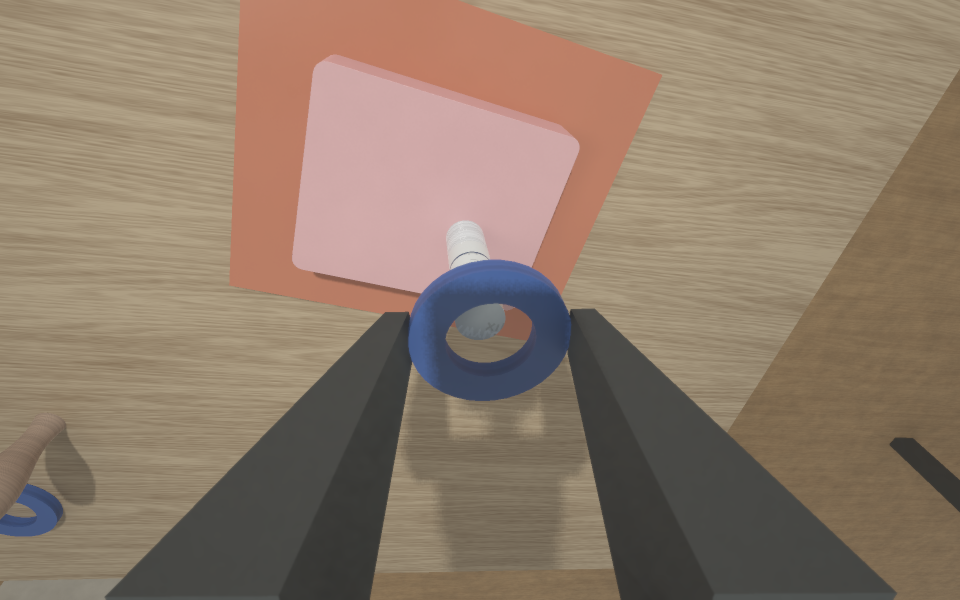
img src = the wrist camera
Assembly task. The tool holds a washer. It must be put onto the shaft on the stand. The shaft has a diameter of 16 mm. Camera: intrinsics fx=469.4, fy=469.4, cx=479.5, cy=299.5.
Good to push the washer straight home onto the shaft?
Yes. It's lined up and straight, so slide it straight on.

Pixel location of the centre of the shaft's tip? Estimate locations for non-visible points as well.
(480, 319)

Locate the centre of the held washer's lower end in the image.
(488, 328)

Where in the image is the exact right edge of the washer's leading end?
(565, 313)

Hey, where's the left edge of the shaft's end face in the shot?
(455, 324)

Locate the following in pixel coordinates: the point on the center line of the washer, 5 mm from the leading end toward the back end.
(490, 338)

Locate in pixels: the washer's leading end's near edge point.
(475, 260)

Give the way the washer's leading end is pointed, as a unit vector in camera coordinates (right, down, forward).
[-0.11, -0.54, 0.83]

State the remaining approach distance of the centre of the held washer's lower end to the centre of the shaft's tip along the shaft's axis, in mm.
5.5 mm

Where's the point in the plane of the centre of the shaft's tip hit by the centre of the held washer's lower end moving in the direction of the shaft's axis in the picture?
(486, 318)

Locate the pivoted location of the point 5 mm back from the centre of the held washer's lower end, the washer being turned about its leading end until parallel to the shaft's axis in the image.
(490, 338)
